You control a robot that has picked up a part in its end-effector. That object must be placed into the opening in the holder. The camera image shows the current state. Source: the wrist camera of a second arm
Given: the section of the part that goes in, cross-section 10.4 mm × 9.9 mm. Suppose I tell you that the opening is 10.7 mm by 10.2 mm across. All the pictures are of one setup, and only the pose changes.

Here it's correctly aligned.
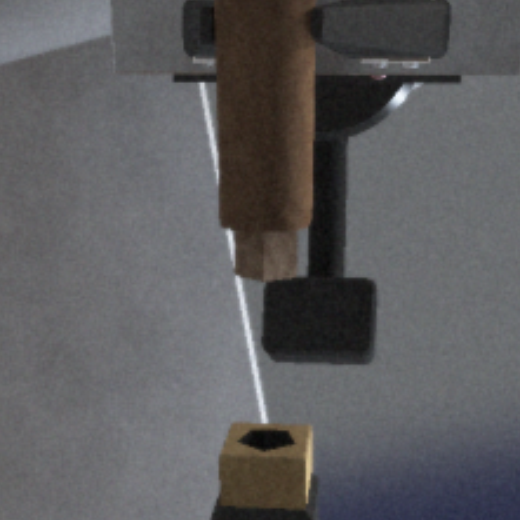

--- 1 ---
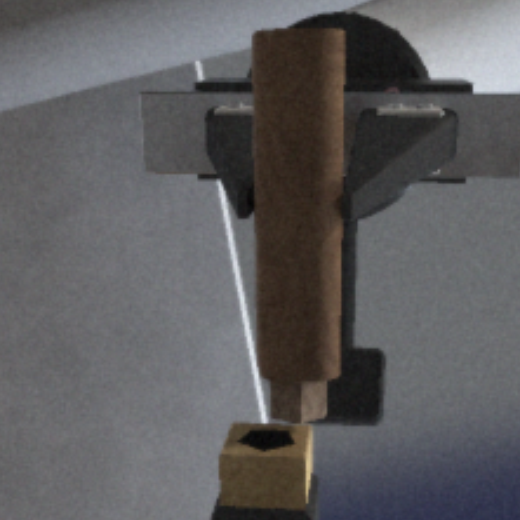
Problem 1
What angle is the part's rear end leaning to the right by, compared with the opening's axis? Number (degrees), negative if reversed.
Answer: -1
